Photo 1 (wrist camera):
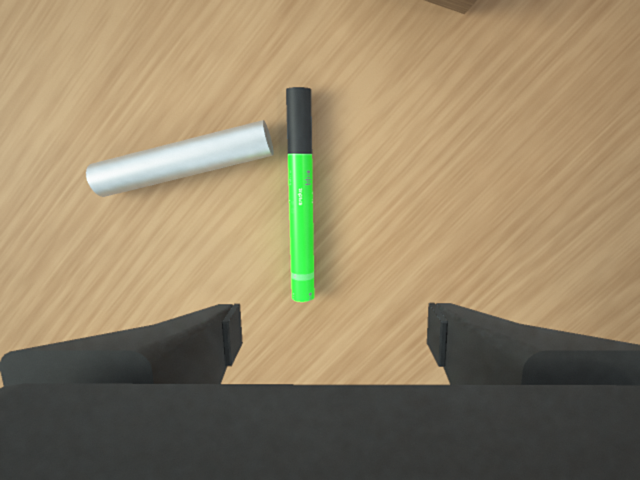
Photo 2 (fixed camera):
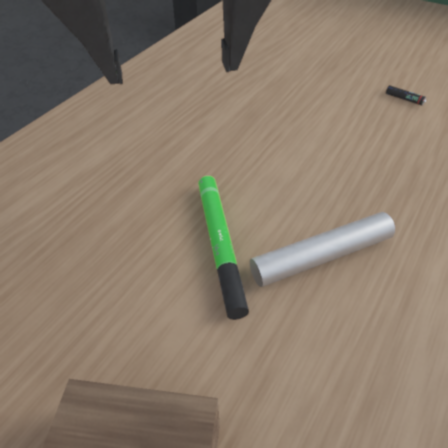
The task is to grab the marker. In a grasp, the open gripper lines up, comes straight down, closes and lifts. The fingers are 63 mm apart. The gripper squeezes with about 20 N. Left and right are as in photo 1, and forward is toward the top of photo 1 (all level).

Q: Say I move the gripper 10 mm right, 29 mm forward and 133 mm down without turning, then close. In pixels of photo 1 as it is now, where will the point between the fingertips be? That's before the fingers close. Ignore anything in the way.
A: [347, 197]

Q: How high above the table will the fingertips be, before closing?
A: 8 mm

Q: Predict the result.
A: A finger hits the marker on the way in.
